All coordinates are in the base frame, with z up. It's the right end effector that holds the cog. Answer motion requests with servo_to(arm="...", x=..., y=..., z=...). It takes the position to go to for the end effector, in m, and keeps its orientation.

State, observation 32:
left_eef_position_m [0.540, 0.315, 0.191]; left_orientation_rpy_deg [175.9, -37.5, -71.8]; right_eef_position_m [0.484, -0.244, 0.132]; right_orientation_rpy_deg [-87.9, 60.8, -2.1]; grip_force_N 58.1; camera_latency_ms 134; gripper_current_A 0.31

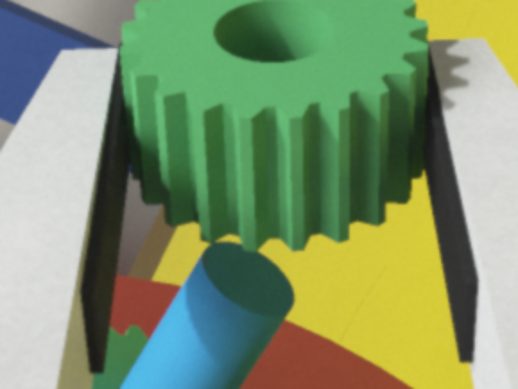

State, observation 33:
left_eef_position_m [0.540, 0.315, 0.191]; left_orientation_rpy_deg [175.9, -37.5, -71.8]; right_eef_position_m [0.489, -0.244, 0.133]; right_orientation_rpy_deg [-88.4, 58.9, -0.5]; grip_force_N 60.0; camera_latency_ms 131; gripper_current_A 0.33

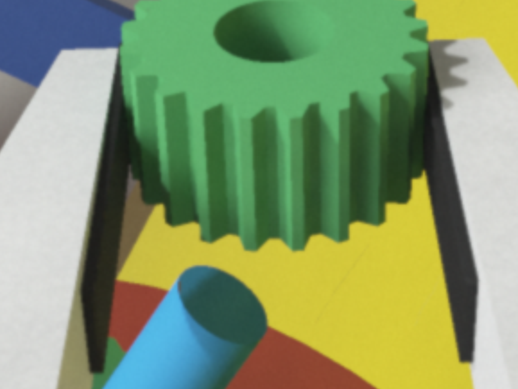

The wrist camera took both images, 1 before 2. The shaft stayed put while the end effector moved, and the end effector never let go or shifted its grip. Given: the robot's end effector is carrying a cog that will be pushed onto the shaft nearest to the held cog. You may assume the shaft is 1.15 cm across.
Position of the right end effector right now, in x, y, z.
[0.489, -0.244, 0.133]

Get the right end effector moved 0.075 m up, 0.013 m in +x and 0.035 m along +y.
servo_to(arm="right", x=0.502, y=-0.209, z=0.208)
